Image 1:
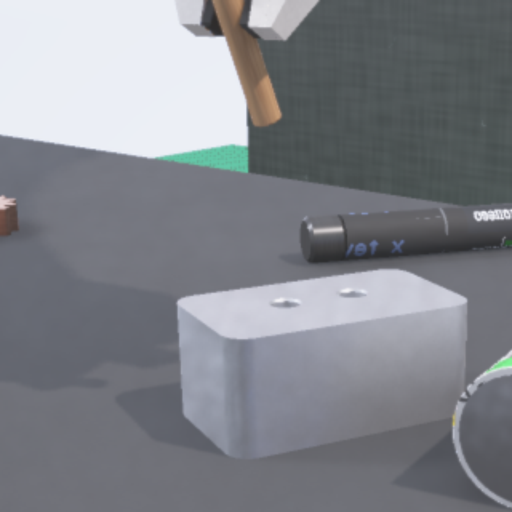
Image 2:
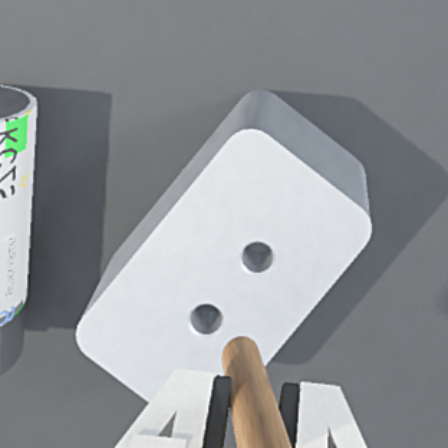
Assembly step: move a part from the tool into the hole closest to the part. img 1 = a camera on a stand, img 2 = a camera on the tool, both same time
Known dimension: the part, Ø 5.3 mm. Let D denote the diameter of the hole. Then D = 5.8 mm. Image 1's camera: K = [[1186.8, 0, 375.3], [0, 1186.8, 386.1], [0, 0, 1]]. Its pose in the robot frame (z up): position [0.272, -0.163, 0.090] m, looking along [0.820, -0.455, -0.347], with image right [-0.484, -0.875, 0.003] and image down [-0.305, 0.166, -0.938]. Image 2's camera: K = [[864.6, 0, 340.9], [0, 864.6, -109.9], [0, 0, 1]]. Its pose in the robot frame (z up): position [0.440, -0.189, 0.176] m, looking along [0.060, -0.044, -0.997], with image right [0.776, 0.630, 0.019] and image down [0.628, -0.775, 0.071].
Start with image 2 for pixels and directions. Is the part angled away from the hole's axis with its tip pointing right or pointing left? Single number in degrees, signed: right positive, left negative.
-8
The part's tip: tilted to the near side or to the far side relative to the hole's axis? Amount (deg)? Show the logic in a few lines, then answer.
If it were straight, the part would be seen about 33° from end-on
It's seen about 17° from end-on
Its rear end leans 33 - 17 = 16° to the near side, so its tip points to the far side
Final answer: 16° to the far side
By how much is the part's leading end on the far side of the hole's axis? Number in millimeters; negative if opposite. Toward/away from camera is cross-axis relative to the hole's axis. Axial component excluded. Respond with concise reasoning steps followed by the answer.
Image 2: tip at (240, 355), hole at (257, 258)
Image 1: tip at (268, 121), hole at (285, 303)
Let g be the gap along the axis, d the offset away from image 2's camera, and s the offset to the right in image 2
s ≈ -0.2 mm
In image 2 it looks 12.6 mm out along the axis: 0.46 g + 0.89 d = 12.6
In image 1 it looks 33.5 mm out along the axis: 0.96 g + 0.23 d + 0.16 s = 33.5
Solving: g = 36.0 mm, d = -4.4 mm
Final answer: -4.4
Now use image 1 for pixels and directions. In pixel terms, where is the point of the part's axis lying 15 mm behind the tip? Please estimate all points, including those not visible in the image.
(242, 42)
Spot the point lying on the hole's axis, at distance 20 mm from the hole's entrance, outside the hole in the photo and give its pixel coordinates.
(283, 203)
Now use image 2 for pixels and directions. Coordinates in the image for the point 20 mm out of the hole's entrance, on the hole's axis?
(247, 321)
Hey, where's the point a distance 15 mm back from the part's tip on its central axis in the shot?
(250, 394)
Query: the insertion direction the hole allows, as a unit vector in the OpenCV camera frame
[-0.02, -0.07, 1.00]
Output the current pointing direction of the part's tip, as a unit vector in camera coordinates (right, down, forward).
[-0.19, 0.20, 0.96]
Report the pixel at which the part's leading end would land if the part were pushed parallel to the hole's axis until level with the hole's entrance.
(259, 234)
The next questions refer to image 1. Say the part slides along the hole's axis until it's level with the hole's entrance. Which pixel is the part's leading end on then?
(273, 308)
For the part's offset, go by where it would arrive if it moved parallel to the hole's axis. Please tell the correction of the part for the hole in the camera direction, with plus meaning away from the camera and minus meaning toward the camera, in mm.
+3.8 mm
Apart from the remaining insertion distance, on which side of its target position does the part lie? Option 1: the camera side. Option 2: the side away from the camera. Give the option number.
1
